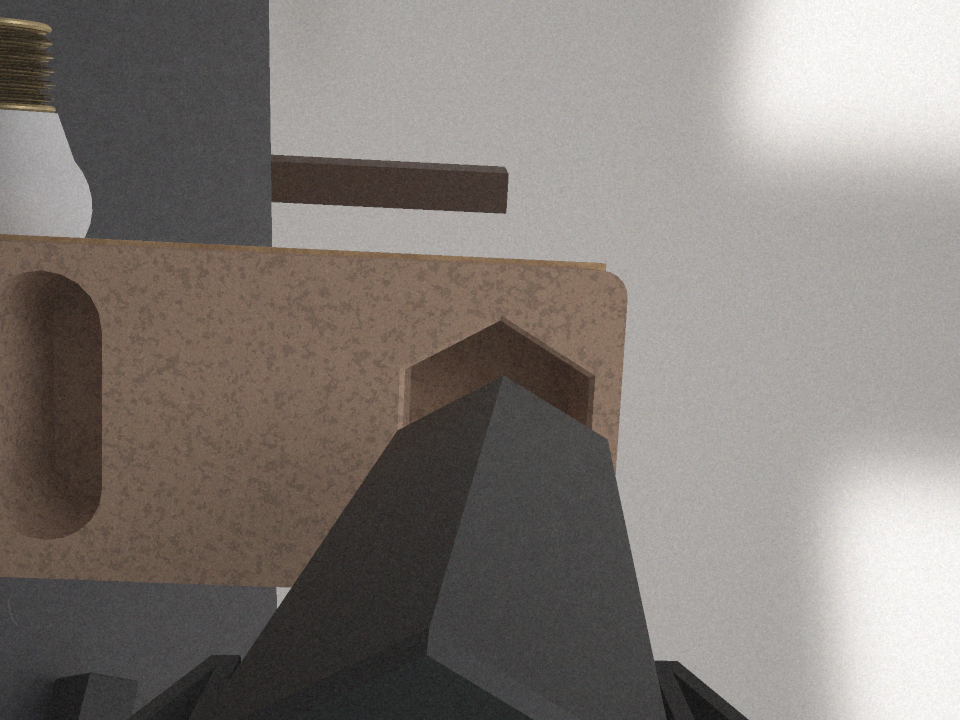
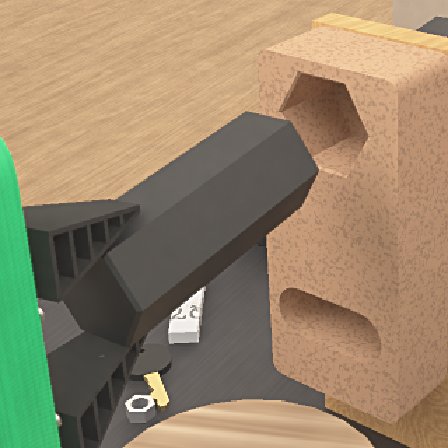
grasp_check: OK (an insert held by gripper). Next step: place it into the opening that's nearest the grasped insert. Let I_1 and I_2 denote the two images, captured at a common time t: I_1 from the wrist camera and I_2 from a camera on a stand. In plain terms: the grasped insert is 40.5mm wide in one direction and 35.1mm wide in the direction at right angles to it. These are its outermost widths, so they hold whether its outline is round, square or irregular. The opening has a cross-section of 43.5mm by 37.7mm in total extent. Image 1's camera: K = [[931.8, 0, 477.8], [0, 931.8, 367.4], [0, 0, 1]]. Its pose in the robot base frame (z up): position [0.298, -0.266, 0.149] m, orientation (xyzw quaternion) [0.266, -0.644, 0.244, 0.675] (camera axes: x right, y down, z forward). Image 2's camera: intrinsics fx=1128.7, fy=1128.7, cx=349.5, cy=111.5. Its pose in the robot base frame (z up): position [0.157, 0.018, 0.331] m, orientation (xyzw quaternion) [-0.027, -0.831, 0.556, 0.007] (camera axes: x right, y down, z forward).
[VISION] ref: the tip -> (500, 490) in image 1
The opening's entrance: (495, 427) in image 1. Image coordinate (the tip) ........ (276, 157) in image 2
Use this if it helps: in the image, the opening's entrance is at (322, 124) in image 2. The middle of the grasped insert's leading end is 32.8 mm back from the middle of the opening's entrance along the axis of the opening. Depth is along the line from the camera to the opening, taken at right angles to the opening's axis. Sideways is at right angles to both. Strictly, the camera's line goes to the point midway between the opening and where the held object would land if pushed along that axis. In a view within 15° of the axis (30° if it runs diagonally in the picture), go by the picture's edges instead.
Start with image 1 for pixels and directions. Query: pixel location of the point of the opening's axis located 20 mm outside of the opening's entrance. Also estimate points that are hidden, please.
(499, 447)
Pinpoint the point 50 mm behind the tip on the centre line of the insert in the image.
(475, 623)
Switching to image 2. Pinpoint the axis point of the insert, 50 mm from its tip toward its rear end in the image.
(186, 224)
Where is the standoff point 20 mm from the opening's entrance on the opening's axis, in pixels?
(289, 142)
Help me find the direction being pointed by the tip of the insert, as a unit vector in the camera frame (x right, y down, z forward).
[0.55, -0.42, 0.72]
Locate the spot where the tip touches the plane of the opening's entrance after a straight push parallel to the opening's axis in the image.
(332, 128)
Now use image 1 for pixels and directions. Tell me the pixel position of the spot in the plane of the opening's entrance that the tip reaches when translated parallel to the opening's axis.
(492, 449)
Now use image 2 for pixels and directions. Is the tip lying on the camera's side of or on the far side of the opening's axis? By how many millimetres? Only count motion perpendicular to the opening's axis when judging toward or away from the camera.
Camera's side, 3.8 mm
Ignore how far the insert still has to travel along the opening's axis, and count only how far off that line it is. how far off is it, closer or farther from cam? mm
closer, 3.8 mm
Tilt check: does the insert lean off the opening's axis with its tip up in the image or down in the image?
Up
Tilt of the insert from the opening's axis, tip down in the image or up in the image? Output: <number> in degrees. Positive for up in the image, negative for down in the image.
6.9
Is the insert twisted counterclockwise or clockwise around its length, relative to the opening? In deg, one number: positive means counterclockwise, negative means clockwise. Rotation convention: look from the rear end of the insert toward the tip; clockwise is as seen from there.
1.3
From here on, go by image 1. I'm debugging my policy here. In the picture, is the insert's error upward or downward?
Downward
